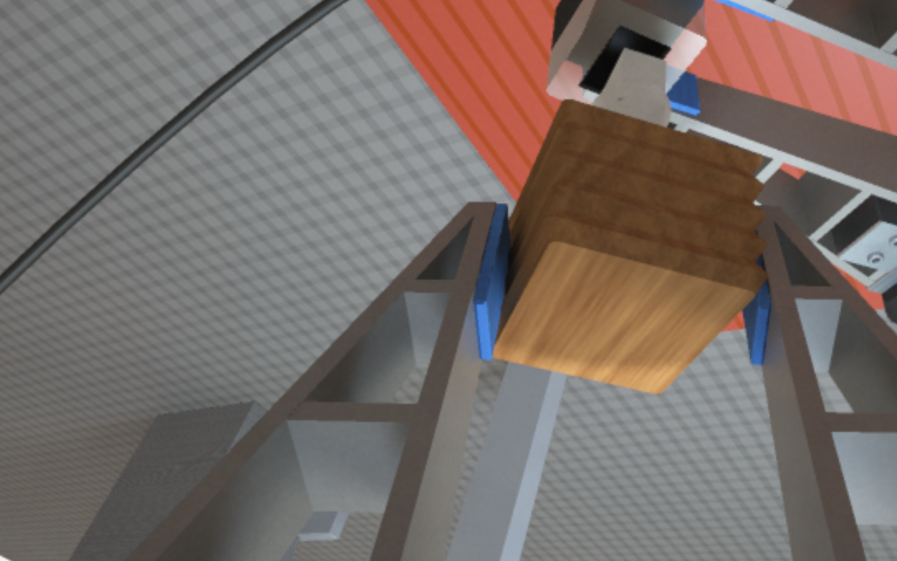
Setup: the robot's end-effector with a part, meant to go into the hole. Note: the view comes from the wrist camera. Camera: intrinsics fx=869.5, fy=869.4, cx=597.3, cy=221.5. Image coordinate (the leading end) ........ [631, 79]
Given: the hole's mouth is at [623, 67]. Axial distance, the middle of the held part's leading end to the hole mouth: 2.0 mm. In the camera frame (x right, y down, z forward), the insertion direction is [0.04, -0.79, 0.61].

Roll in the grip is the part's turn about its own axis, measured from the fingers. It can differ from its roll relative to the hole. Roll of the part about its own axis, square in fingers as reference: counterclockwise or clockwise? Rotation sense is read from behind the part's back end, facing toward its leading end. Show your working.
Across its leading end, its midline runs from [611, 73] to [651, 85]
Square in the fingers, that would run from [610, 78] to [652, 80]
So it's rolled about 20° clockwise
So: clockwise

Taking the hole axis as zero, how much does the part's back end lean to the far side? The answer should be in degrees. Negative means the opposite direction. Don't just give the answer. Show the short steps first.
If it were straight, the part would be seen about 43° from end-on
It's seen about 44° from end-on
Its back end leans 44 - 43 = 1° to the far side, so its leading end points to the near side
So: 1

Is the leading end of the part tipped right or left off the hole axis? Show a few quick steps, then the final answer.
Leading end at [631, 79]
50 mm back along its center line: [613, 323]
If it were straight, that would be at [624, 320]
The difference has a component of 11.7 px left
At about 6.95 px/mm, that's 11.7 / 6.95 = 1.7 mm
Its back end leans asin(1.7 / 50) = 2° that way, so its leading end points right
So: right

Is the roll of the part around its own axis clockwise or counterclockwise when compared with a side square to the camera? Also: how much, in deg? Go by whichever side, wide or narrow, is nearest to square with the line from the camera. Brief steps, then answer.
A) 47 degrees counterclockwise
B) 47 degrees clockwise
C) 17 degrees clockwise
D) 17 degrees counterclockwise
Across its leading end, its midline runs from [611, 73] to [651, 85]
Square to the camera, that would run from [610, 78] to [652, 80]
So it's rolled about 17° clockwise
So: C

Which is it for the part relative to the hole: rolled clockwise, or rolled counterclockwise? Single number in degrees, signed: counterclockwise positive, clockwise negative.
8

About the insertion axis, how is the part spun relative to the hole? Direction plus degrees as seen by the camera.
CCW 8°

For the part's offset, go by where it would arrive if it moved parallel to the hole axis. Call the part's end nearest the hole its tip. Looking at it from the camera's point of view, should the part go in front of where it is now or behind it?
front

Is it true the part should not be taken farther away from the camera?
Yes
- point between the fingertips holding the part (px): [622, 231]
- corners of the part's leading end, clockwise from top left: [624, 47], [664, 60], [638, 108], [599, 97]
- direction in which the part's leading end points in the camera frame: [0.08, -0.80, 0.59]
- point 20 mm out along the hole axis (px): [620, 150]
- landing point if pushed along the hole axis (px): [631, 71]
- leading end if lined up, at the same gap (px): [623, 75]
